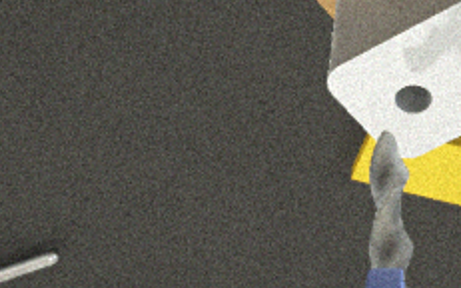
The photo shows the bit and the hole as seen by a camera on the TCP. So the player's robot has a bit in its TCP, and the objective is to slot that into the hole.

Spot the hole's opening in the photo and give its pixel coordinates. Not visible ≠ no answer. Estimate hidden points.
(413, 100)

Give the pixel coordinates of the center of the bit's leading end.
(388, 145)

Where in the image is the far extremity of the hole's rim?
(413, 114)

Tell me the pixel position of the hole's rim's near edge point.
(413, 86)

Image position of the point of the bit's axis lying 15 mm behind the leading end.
(390, 204)

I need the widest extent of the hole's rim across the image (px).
37

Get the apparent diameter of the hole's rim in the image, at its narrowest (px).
28

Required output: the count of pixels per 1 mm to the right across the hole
5.1

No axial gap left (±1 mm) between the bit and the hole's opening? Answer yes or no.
no

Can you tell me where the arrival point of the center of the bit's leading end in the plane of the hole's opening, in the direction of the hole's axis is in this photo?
(390, 73)

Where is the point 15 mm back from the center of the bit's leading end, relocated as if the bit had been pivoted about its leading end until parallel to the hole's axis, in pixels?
(386, 211)

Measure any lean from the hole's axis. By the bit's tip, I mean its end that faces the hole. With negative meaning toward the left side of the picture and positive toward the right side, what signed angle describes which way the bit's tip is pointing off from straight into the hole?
-2°

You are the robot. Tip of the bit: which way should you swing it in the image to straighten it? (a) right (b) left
a

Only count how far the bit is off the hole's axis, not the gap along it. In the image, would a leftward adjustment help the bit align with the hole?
No

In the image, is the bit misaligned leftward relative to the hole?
Yes

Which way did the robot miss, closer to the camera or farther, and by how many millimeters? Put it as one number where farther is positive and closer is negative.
-7 mm

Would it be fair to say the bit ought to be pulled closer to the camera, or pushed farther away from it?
pushed

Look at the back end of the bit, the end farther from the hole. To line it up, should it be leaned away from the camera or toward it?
Away

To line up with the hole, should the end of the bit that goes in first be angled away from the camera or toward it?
toward
